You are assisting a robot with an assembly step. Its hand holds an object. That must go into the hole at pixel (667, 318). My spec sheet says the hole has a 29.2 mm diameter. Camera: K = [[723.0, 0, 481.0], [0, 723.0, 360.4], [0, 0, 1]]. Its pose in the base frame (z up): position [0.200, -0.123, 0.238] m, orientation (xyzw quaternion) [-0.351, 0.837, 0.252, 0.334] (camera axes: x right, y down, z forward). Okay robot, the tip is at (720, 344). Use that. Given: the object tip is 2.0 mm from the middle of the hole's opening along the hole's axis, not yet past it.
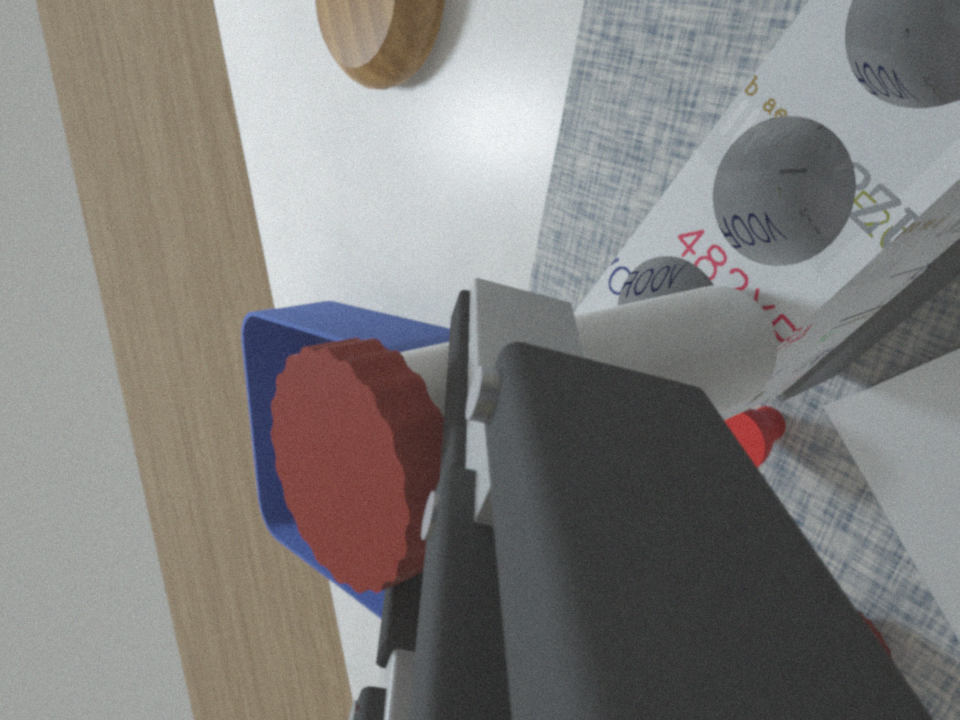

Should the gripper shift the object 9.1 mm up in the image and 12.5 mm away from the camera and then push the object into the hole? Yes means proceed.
Yes. It's already straight, so go ahead.

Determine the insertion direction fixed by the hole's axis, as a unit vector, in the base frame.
[0.00, 0.00, -1.00]

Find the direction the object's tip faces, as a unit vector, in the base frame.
[0.00, 0.01, -1.00]

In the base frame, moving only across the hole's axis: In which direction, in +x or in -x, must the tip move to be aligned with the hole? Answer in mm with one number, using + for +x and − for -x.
+13.7

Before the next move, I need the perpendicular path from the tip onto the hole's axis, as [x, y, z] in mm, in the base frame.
[13.7, 7.0, 0.0]

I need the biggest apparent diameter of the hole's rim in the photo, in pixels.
125

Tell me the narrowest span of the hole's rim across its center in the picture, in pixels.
106

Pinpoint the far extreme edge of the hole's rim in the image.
(620, 333)

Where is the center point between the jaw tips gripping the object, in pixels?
(481, 401)

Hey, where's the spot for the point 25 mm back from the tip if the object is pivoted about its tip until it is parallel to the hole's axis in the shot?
(654, 367)

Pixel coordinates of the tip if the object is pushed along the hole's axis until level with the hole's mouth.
(725, 343)
